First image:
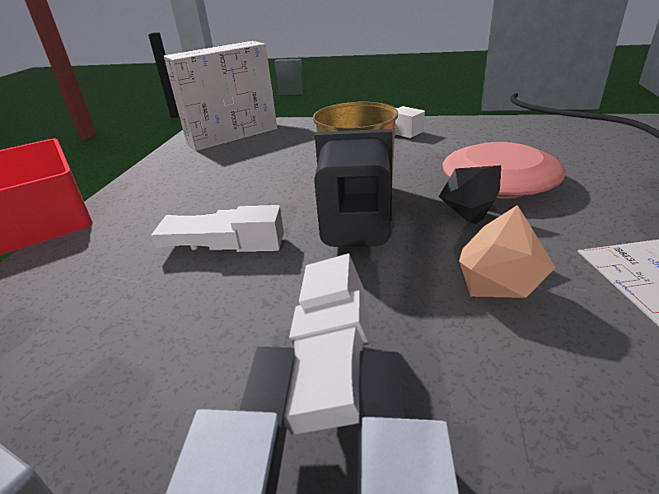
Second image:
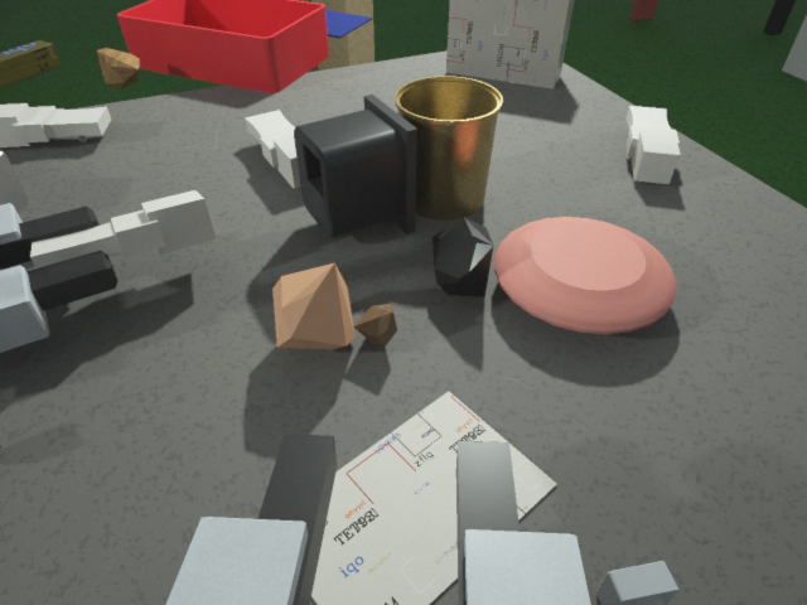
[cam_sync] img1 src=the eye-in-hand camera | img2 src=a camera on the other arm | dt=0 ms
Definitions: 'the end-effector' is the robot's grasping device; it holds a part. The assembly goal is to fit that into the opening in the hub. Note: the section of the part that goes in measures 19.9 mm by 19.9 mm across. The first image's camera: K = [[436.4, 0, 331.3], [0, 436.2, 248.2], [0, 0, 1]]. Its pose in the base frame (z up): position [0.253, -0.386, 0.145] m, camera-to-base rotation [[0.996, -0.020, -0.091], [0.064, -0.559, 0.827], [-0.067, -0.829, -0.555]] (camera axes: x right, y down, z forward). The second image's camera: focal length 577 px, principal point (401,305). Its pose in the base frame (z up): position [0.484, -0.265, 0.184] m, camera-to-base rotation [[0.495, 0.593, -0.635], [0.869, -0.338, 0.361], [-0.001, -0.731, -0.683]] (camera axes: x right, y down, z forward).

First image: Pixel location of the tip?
(335,276)
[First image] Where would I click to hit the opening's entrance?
(358,195)
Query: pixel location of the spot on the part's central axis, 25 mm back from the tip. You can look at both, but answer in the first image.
(331,313)
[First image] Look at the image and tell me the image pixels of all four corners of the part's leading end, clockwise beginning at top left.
(307,264), (348,253), (362,287), (323,297)
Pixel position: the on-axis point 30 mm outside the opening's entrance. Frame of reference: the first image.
(357,224)
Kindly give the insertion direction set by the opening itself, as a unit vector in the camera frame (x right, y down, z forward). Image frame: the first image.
[0.06, -0.56, 0.83]
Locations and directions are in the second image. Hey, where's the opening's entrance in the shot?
(312,171)
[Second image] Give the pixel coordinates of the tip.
(206,214)
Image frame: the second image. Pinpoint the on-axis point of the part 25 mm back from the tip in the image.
(152,228)
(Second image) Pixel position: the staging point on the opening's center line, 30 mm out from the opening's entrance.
(253,187)
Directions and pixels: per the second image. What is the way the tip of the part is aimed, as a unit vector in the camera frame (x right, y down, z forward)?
[0.87, -0.32, 0.38]
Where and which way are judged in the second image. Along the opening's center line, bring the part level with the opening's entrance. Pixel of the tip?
(307,185)
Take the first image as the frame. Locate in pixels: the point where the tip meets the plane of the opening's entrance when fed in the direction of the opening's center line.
(341,217)
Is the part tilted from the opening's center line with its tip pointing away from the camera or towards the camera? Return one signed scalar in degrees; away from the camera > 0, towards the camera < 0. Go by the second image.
1
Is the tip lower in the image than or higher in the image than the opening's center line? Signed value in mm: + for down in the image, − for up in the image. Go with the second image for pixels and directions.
5.8
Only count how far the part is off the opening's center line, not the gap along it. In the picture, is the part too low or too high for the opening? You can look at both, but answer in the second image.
It's too low in the picture.
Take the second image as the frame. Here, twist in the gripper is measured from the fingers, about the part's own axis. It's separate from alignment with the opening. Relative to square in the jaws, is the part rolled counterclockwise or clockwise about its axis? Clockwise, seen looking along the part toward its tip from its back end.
Counterclockwise
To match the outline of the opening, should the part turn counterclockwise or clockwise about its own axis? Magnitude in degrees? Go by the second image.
17° clockwise
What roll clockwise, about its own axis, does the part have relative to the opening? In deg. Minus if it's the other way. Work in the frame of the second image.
-17
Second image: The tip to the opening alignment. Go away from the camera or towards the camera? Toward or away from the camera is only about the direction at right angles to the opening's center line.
Towards
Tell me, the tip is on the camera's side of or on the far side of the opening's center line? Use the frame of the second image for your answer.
Far side
